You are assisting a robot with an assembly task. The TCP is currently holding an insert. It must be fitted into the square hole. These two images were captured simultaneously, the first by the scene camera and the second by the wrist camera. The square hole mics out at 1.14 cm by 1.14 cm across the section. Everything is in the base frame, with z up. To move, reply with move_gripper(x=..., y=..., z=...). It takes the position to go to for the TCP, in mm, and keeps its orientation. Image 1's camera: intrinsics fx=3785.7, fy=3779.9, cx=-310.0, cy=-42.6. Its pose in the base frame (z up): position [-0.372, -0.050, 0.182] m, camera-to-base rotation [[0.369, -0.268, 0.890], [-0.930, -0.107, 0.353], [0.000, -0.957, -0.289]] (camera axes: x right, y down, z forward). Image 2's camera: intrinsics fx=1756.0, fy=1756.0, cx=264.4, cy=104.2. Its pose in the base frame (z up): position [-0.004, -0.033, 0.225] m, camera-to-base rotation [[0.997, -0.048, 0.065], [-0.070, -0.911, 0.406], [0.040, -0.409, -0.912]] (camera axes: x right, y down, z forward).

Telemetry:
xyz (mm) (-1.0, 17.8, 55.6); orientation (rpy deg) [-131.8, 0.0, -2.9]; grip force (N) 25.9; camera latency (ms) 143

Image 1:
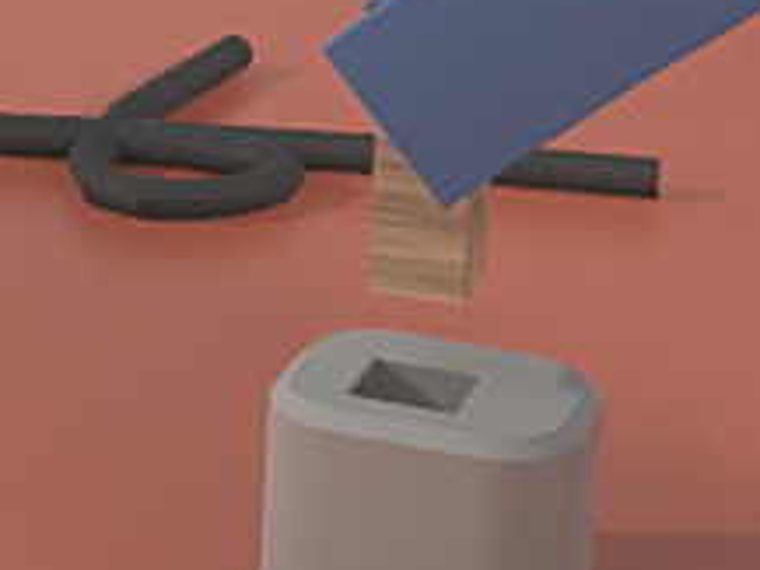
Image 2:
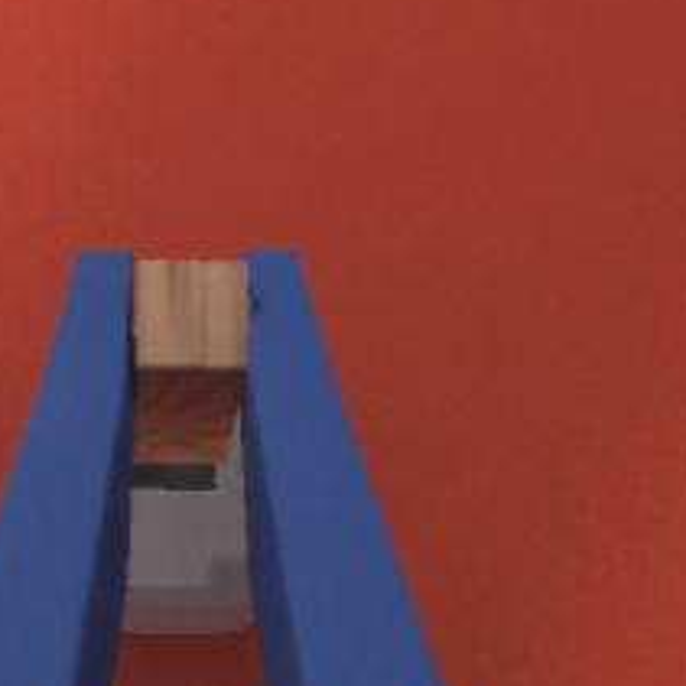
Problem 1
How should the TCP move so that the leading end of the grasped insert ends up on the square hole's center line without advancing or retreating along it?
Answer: move_gripper(x=-2.3, y=18.1, z=55.6)
